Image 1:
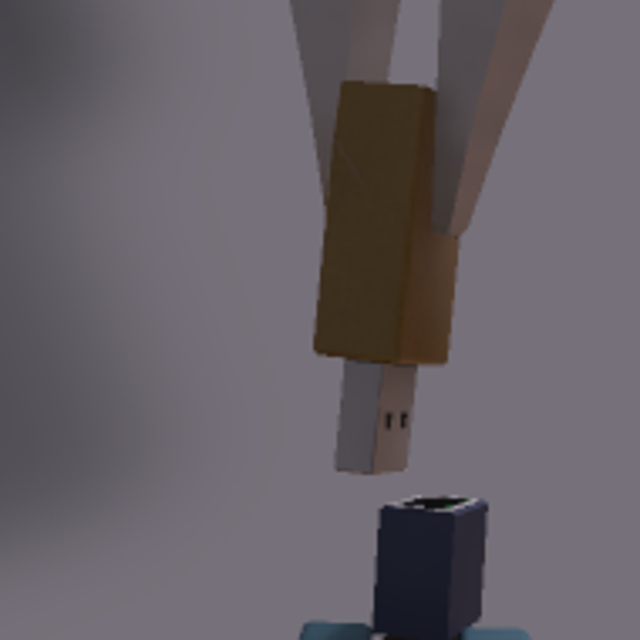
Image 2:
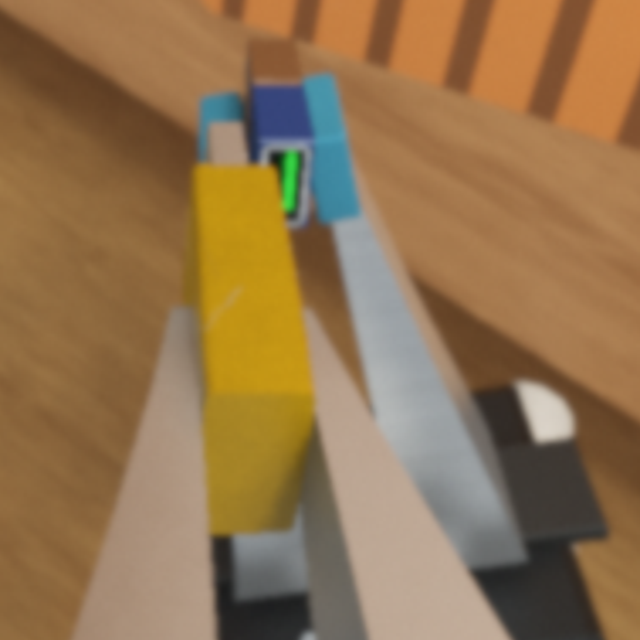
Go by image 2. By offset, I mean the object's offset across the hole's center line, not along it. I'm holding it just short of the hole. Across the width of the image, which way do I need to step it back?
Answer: To the right.
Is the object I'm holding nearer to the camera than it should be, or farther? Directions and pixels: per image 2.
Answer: It's nearer than it should be.
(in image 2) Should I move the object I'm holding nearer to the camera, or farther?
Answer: I should move it farther.
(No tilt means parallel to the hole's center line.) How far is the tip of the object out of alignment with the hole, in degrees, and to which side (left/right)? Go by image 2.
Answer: 2.1 degrees, left
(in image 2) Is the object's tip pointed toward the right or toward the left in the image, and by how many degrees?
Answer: Toward the left, 2.1°
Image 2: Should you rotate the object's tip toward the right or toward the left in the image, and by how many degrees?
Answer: Toward the right, 2.1°
